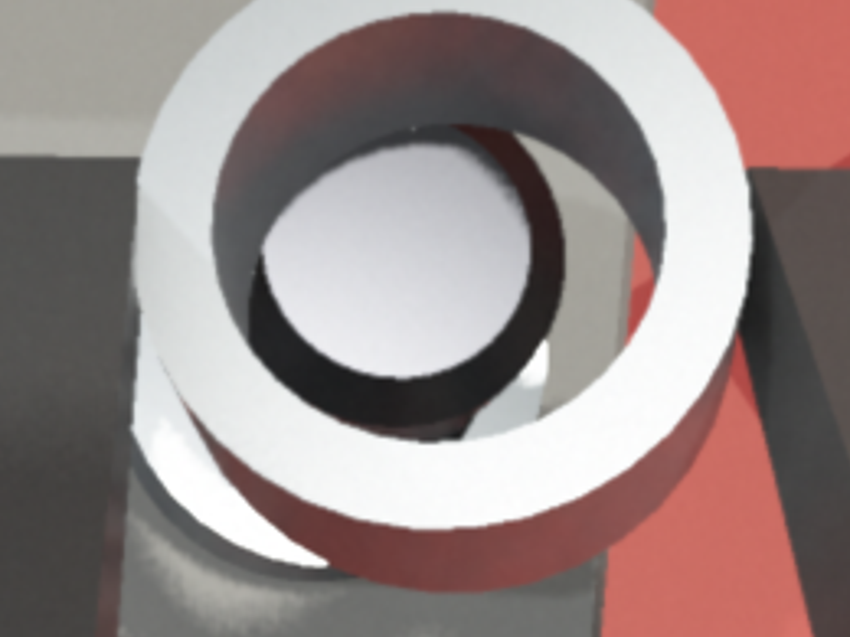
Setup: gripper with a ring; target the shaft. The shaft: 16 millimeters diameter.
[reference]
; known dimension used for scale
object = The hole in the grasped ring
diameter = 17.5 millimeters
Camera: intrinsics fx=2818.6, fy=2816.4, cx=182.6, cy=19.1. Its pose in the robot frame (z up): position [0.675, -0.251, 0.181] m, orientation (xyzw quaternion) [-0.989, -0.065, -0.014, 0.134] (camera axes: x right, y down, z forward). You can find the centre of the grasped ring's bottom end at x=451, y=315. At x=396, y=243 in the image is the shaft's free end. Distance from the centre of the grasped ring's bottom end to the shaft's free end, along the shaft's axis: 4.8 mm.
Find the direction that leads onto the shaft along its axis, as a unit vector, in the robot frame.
[0.00, 0.00, -1.00]

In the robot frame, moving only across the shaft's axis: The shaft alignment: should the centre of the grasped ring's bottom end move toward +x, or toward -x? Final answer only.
-x

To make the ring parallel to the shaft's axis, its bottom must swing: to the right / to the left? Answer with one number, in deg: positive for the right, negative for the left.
-10

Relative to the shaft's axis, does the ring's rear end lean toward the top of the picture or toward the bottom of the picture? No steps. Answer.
up

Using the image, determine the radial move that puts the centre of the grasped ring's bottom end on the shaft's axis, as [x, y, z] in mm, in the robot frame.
[-2.2, 3.8, 0.0]

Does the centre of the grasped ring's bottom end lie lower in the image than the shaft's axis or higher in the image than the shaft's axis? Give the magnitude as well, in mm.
lower, 4.1 mm

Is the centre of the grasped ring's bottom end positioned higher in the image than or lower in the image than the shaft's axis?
lower

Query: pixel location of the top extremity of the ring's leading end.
x=445, y=57

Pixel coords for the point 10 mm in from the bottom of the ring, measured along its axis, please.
x=440, y=244

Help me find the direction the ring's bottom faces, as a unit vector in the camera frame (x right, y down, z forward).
[0.13, 0.38, 0.92]

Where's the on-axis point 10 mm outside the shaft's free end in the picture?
x=425, y=198

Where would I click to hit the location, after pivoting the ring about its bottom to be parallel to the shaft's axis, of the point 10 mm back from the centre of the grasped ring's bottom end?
x=486, y=274

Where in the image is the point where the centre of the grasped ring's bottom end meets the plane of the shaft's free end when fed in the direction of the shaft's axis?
x=436, y=333

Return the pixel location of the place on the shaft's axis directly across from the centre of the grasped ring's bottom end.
x=409, y=222
